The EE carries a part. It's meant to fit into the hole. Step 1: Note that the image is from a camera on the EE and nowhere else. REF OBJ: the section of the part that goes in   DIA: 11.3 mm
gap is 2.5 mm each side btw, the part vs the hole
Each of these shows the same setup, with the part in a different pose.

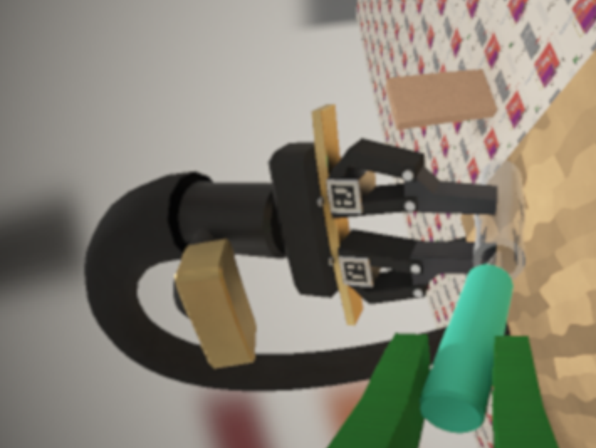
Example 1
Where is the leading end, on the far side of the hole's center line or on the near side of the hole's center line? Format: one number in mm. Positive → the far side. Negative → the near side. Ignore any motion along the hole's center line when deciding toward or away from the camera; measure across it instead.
-4.7
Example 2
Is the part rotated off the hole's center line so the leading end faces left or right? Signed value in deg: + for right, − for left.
8
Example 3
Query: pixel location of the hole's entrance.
[499, 261]
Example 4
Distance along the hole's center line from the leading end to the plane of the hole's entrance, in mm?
1.0 mm

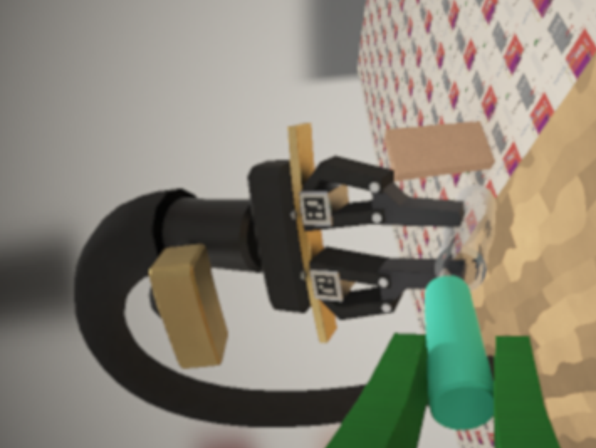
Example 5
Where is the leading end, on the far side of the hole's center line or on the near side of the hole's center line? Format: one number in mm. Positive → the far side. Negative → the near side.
2.2
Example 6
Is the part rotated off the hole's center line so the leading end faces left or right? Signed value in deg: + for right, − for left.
-10
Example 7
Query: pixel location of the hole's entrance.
[460, 269]
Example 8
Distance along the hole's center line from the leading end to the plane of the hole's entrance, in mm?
0.4 mm

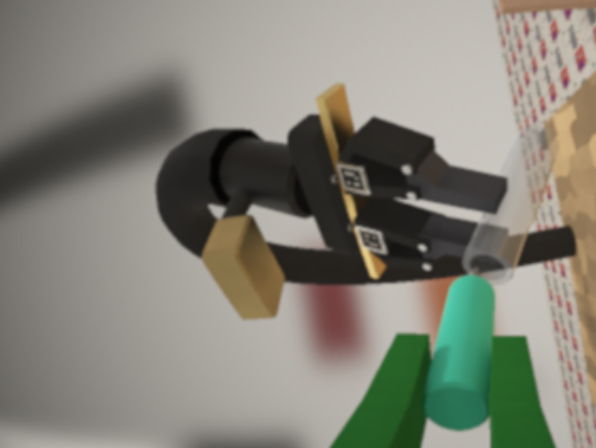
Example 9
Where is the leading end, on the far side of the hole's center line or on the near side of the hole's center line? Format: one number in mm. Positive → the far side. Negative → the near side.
3.4
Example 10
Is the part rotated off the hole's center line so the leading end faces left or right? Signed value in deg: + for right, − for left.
-7
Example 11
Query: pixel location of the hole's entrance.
[487, 268]
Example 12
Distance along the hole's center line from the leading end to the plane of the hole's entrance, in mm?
0.7 mm

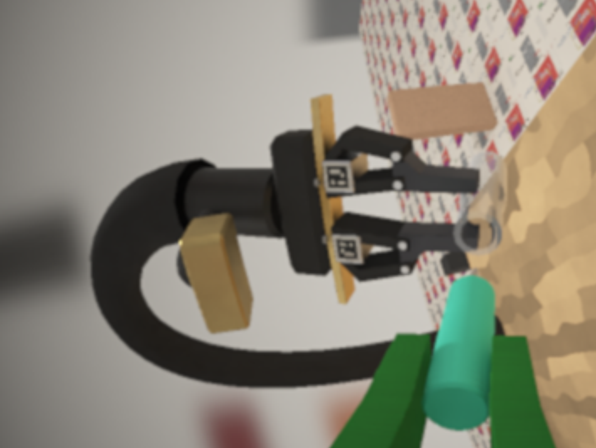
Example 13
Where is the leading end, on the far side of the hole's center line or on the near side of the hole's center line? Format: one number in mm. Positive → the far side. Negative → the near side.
8.2
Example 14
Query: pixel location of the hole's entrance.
[477, 234]
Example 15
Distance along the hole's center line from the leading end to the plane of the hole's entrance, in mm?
18.9 mm

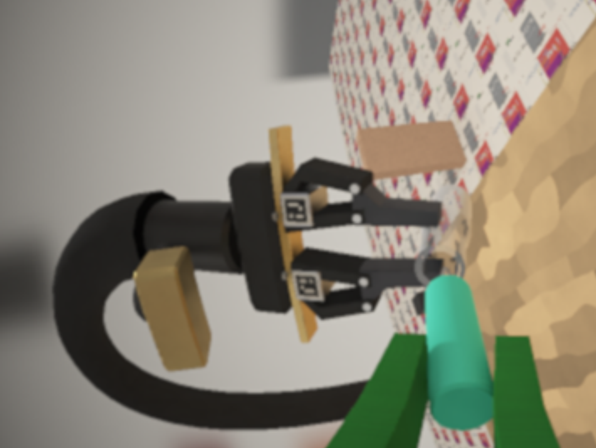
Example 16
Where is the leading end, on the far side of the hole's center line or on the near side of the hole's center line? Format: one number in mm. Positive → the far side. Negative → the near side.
-2.3
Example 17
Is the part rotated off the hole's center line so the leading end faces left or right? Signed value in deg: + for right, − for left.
-6
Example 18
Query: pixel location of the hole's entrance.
[439, 268]
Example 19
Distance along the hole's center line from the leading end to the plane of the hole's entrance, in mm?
4.7 mm
